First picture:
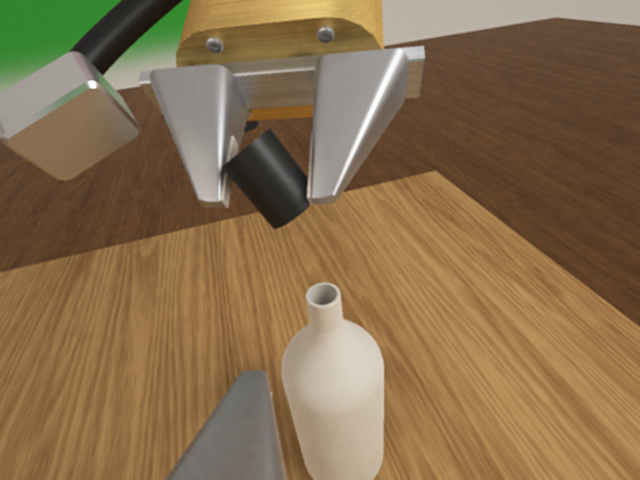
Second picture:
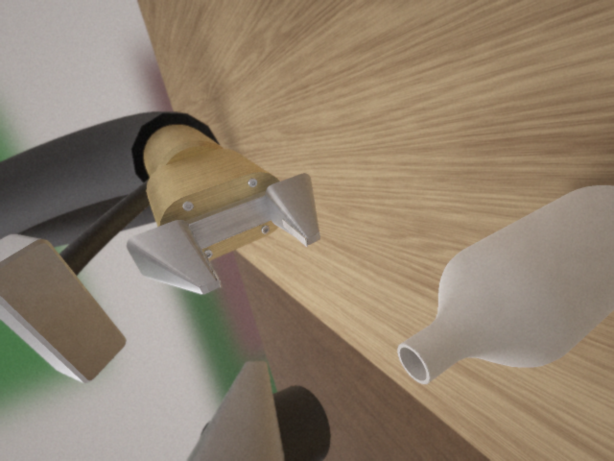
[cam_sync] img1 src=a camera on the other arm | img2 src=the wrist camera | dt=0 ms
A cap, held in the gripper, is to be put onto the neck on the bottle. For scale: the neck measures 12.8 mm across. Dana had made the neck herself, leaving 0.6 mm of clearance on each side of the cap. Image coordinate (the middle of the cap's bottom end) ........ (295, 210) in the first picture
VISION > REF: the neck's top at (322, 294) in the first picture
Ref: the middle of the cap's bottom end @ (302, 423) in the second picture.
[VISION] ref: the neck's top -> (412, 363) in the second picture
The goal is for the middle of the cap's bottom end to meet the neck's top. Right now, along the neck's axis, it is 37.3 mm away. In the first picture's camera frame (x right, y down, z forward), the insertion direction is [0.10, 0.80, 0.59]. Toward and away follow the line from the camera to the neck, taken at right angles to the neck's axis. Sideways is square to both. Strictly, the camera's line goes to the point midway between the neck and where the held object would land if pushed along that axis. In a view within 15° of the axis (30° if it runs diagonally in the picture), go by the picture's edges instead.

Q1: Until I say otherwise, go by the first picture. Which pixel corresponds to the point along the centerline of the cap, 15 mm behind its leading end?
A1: (264, 170)

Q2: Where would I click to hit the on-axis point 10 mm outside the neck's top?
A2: (320, 273)

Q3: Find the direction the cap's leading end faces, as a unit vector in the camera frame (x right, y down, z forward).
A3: [0.60, 0.74, 0.30]

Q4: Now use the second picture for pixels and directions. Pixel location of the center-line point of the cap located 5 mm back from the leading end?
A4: (288, 431)

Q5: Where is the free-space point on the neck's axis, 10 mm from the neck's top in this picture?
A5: (387, 381)

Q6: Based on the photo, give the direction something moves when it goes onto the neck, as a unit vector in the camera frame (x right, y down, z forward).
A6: [0.86, -0.33, 0.40]

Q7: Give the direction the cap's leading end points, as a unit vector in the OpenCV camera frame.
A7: [0.65, 0.08, 0.75]

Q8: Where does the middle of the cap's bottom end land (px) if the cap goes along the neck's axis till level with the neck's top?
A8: (411, 351)

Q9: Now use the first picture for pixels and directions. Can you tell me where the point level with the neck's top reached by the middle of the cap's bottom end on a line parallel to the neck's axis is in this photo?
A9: (309, 297)

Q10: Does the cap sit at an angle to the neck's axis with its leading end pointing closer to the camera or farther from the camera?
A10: Closer

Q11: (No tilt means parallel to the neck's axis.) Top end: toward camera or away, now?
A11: away

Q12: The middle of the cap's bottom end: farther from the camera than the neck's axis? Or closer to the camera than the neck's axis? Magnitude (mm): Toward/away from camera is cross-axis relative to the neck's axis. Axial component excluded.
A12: 0.6 mm closer

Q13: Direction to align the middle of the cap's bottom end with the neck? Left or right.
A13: Right

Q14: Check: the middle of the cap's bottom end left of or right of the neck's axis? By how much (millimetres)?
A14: 4.9 mm left

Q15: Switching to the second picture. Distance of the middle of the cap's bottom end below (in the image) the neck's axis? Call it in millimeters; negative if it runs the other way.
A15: -3.0

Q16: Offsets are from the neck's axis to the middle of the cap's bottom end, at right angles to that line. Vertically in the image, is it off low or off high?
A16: High
